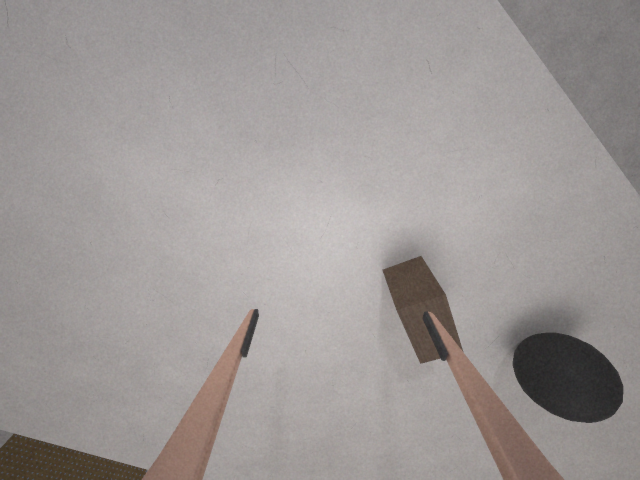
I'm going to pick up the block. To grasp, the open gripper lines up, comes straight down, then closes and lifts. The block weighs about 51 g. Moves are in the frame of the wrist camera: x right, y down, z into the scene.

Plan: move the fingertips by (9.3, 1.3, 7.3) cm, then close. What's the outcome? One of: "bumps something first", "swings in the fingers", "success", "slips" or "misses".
bumps something first

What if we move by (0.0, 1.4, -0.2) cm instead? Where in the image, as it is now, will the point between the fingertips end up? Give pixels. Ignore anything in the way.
(341, 343)

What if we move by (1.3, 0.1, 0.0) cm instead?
(367, 315)

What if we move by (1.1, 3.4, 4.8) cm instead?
(350, 342)

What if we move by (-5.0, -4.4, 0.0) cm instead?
(238, 223)
